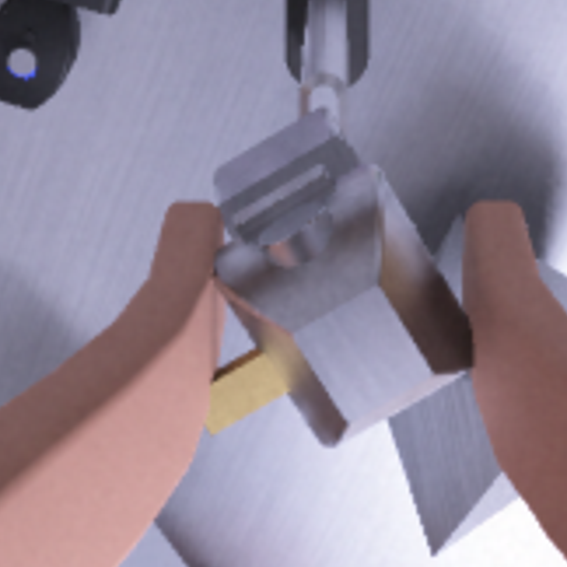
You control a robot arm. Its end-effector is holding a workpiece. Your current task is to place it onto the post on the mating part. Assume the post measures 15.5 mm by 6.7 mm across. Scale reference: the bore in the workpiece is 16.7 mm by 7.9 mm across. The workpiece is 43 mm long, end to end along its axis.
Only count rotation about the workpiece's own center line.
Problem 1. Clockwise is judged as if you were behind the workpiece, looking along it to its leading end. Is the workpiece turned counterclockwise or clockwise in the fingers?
counterclockwise
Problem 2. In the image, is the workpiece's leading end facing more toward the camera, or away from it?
away
